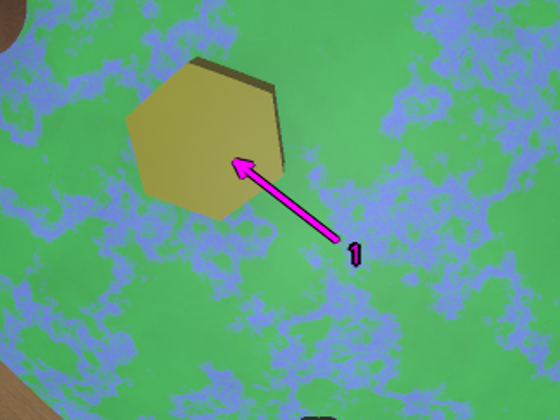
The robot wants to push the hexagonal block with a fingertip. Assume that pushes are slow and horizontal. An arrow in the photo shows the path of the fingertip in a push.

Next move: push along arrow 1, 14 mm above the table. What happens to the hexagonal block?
It slides along with almost no turn.
